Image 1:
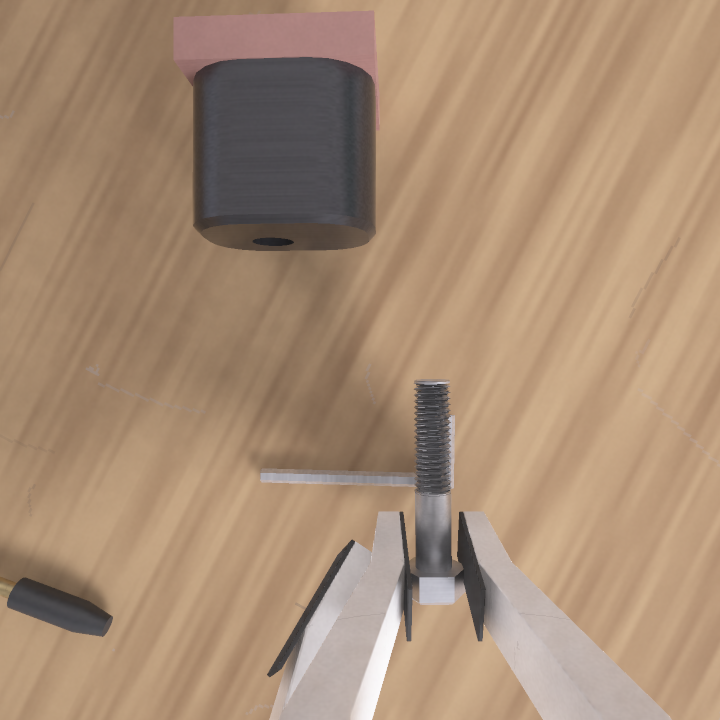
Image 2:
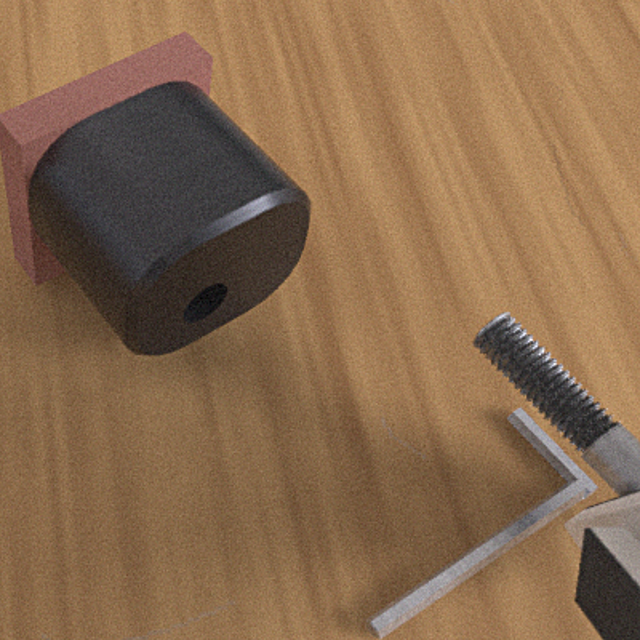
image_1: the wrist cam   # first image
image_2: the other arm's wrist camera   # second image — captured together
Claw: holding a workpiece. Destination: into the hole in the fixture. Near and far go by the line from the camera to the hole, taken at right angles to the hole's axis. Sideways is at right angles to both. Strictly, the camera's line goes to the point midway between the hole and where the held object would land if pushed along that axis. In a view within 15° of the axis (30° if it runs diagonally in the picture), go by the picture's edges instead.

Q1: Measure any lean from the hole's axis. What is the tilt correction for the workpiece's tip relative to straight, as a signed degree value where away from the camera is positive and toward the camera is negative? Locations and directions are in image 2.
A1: +3.0°
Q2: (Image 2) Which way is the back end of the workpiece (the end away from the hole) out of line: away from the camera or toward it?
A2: Away from the camera
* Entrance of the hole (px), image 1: (273, 241)
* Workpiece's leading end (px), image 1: (431, 380)
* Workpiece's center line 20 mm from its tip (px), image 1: (432, 473)
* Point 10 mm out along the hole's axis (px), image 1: (273, 287)
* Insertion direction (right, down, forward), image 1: [0.00, -1.00, 0.02]
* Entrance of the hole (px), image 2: (205, 303)
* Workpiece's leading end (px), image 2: (489, 327)
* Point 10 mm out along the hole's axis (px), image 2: (241, 345)
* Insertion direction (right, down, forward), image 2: [-0.55, -0.67, 0.50]
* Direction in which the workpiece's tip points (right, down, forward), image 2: [-0.56, -0.70, 0.45]
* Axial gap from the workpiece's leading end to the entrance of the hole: 30 mm
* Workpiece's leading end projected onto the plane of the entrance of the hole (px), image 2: (364, 208)
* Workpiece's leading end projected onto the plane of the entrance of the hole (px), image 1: (431, 237)
